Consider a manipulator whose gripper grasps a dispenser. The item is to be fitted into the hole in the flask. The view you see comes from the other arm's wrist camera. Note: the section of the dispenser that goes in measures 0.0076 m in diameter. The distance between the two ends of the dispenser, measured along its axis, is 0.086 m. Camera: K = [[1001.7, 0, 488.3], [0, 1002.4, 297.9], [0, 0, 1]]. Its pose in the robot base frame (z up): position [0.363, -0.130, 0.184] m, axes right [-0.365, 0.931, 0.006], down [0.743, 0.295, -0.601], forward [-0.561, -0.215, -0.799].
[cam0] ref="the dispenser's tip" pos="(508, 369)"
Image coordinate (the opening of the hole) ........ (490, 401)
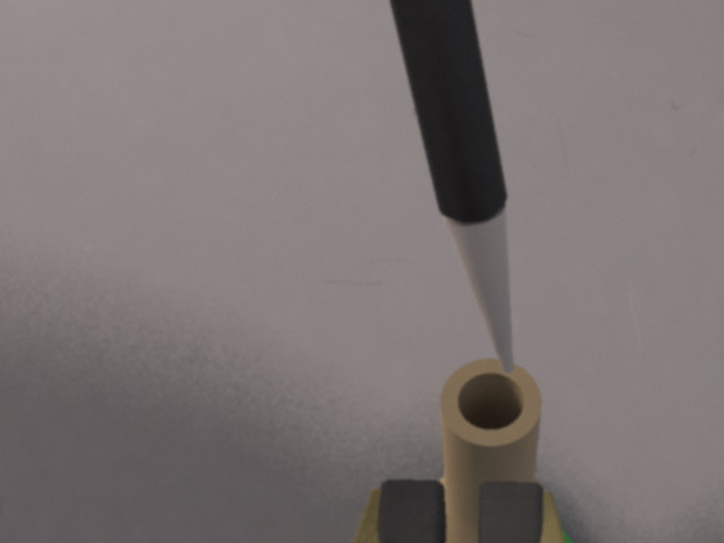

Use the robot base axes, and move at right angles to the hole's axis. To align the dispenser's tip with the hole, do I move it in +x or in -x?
+x
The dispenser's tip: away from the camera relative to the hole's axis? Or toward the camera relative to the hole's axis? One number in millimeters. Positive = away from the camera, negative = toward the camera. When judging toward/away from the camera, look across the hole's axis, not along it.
+0.7
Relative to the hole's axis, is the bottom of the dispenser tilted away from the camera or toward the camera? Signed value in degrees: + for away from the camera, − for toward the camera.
-16
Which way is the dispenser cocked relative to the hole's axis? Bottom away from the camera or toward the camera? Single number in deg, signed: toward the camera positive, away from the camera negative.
+16
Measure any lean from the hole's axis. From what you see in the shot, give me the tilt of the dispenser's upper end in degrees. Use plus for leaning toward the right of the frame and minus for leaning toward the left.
-11°
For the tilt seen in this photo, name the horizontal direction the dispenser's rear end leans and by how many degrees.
Left, 11°
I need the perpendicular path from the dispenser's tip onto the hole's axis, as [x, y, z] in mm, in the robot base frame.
[1.4, -1.8, 0.0]
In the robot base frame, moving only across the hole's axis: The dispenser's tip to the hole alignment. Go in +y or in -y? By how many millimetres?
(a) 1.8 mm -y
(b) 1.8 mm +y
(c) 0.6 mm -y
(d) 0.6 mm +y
a
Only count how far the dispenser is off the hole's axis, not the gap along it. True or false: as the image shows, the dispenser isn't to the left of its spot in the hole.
True
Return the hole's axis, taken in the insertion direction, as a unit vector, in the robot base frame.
[0.00, 0.00, -1.00]
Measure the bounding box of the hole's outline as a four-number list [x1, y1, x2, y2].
[457, 373, 523, 429]
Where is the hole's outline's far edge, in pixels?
(491, 373)
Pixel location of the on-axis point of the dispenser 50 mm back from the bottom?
(432, 7)
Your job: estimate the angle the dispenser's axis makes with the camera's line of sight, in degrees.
50°
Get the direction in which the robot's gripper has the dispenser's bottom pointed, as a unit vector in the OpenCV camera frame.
[0.17, 0.79, 0.59]
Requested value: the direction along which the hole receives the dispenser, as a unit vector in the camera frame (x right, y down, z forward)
[-0.01, 0.60, 0.80]
